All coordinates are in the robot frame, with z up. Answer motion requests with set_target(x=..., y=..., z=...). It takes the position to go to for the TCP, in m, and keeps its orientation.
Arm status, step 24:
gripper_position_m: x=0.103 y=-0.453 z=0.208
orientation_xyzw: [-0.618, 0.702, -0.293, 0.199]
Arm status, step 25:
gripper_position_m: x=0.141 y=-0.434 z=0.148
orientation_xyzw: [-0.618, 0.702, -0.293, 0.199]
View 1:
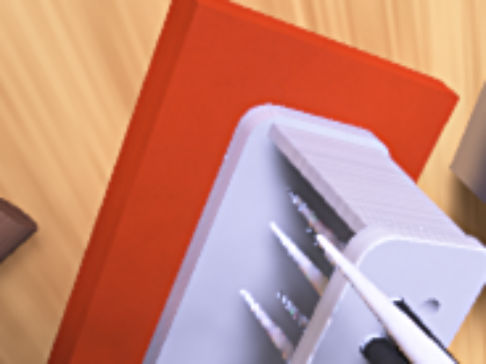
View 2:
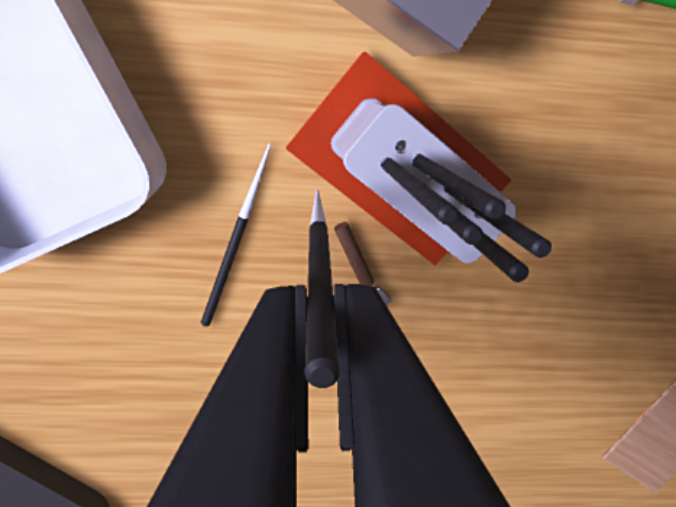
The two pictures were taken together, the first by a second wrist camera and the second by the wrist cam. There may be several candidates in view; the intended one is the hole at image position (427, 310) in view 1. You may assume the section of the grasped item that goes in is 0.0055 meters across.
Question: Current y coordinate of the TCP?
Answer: -0.434
